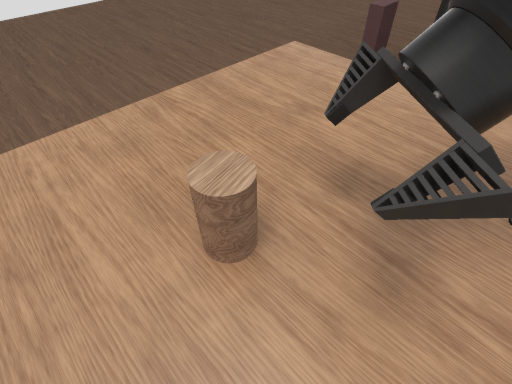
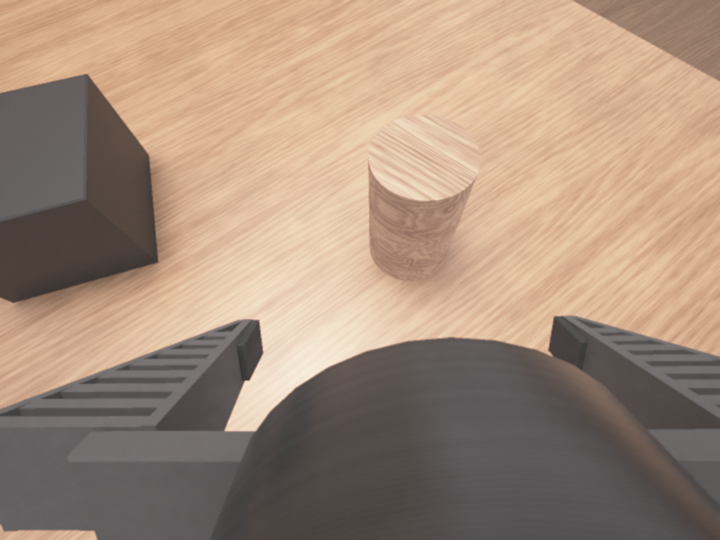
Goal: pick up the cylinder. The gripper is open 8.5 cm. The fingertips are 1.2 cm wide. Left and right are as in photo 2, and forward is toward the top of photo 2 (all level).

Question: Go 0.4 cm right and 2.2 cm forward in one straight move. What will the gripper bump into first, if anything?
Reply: Nothing
